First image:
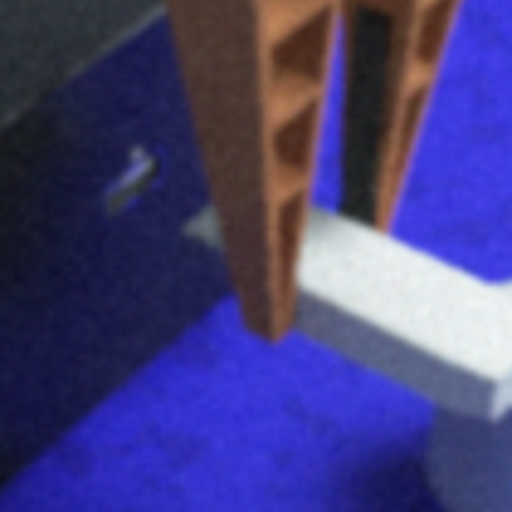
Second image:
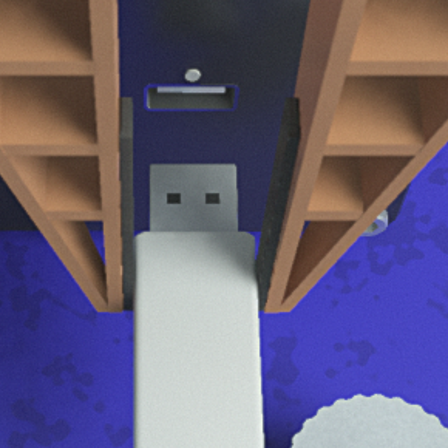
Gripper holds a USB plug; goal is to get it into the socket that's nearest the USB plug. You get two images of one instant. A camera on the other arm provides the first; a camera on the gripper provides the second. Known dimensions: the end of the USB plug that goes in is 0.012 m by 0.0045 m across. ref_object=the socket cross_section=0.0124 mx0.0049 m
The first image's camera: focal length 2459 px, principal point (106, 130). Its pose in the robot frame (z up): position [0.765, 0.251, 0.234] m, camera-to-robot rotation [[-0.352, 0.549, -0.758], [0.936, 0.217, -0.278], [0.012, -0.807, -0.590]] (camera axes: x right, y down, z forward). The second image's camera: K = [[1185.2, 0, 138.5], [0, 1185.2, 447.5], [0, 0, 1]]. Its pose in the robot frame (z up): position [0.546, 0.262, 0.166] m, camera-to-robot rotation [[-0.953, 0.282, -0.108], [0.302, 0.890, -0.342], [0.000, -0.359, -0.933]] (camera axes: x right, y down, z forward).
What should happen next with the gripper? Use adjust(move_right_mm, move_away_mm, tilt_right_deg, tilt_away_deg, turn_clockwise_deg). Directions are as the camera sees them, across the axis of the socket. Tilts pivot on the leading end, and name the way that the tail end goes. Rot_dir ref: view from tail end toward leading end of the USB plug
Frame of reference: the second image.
adjust(0.0, 0.1, 0, 0, 0)
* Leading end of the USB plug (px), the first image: (207, 219)
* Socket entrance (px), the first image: (134, 184)
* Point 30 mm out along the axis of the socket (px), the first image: (311, 271)
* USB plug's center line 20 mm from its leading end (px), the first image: (328, 279)
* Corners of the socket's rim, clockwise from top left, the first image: (106, 191), (161, 149), (160, 177), (106, 220)
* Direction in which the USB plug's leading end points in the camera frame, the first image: [-0.79, -0.37, 0.49]
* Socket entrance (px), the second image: (191, 97)
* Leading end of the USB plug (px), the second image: (192, 172)
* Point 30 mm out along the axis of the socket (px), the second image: (193, 282)
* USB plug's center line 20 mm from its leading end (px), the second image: (194, 299)
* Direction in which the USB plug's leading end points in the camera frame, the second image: [0.00, -0.93, 0.36]
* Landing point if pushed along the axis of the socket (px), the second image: (191, 97)
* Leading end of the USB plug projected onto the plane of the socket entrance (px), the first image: (134, 183)

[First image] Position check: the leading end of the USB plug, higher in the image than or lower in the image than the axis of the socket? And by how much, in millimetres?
0 mm
